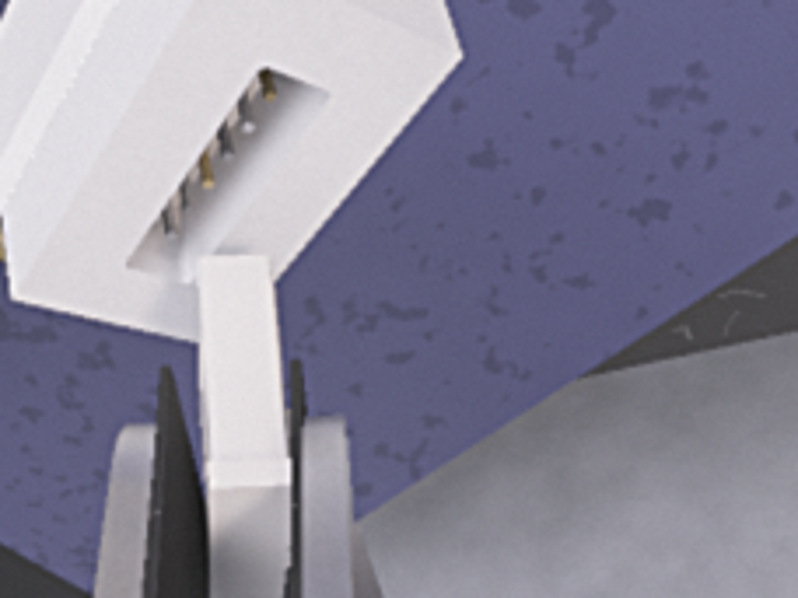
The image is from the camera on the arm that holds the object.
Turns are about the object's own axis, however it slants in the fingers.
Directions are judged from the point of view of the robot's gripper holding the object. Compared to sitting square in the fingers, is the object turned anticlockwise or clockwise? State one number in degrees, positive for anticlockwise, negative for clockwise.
-8
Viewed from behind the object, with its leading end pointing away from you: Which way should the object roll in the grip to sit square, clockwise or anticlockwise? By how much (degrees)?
8 degrees anticlockwise
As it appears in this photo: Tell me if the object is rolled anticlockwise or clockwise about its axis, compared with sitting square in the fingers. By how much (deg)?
8 degrees clockwise
